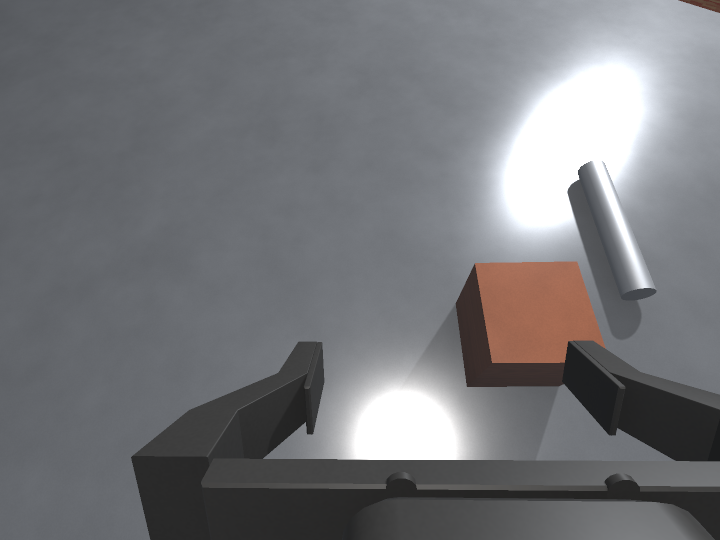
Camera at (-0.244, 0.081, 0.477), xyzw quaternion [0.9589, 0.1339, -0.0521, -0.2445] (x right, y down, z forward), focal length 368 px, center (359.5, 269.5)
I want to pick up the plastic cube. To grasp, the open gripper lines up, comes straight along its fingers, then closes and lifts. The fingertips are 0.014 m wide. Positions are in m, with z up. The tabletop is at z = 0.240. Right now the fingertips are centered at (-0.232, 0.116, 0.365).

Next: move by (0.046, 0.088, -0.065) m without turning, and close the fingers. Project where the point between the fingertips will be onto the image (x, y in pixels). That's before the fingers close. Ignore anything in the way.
(536, 262)

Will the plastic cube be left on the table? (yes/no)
no

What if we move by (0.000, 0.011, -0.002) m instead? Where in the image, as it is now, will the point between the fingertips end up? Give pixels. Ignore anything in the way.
(448, 330)

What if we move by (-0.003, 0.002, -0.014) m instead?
(428, 364)

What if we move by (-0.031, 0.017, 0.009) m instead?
(360, 275)

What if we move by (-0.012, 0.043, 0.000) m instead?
(429, 239)
